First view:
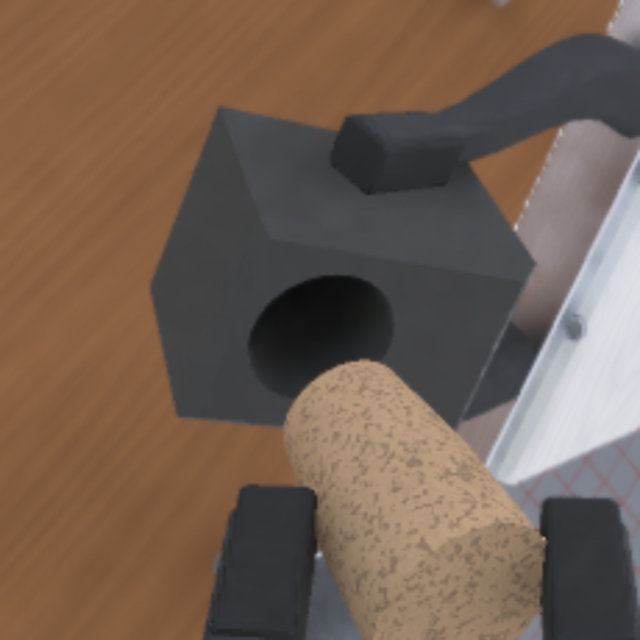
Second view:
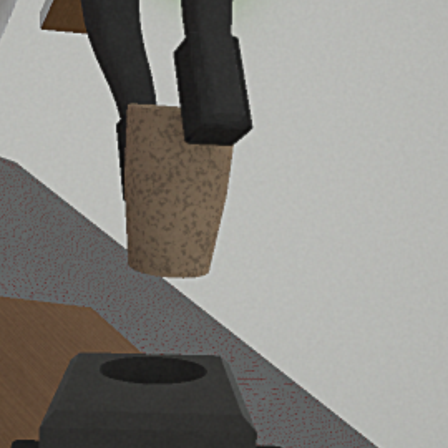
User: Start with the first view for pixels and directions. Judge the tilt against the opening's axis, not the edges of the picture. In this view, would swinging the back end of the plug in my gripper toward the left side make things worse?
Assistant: No
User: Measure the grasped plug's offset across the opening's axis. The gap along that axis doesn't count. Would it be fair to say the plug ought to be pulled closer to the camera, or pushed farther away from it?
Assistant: pushed
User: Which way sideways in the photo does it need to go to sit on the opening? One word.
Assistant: right
